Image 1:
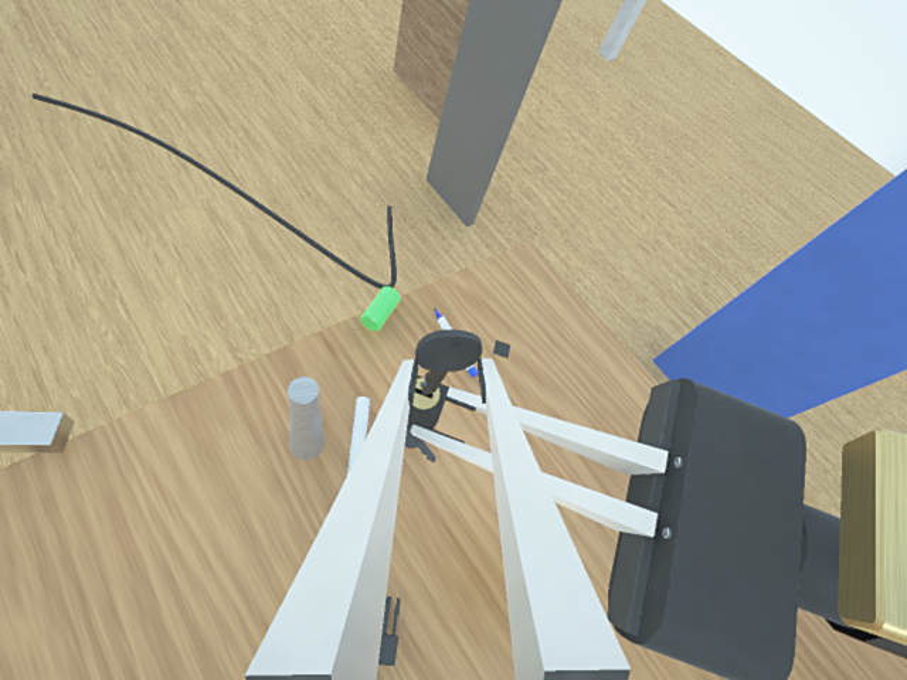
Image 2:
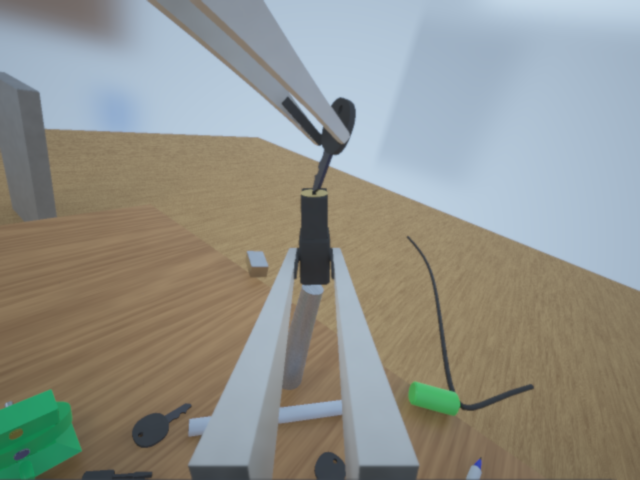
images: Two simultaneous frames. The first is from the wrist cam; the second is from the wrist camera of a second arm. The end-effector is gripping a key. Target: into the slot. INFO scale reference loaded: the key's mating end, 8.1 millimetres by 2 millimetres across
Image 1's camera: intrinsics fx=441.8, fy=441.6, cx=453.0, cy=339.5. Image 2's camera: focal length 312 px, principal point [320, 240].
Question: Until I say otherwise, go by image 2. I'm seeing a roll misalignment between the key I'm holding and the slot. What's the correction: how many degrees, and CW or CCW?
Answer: 20.7° CW
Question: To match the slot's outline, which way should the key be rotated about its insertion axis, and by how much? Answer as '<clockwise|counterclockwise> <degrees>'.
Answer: clockwise 20.7
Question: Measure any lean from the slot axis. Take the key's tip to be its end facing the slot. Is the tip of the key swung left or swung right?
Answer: It's swung left.
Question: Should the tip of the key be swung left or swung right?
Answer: It should be swung right.
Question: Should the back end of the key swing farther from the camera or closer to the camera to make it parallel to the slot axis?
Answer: Farther
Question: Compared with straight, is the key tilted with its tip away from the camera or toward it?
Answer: It's tilted with its tip away from the camera.
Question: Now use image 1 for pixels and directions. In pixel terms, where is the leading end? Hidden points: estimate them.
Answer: [424, 392]
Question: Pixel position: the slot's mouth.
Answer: [423, 393]
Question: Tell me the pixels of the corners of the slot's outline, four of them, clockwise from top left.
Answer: [415, 387], [433, 394], [432, 399], [413, 392]
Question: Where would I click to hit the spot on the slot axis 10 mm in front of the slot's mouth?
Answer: [425, 388]
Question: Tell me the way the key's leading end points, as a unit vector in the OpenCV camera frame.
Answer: [-0.33, 0.56, 0.76]
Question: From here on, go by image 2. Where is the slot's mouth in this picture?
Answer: [314, 193]
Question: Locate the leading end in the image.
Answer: [314, 190]
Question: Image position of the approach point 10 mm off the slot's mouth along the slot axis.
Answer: [314, 173]
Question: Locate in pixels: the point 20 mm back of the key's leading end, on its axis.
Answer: [327, 154]
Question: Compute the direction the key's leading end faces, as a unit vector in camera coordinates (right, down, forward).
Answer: [-0.33, 0.82, 0.46]
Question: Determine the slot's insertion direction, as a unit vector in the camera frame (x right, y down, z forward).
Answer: [0.00, 0.91, 0.41]
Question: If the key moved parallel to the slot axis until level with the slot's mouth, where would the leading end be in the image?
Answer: [314, 193]
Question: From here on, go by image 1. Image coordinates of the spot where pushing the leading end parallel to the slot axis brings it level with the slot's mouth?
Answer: [424, 393]
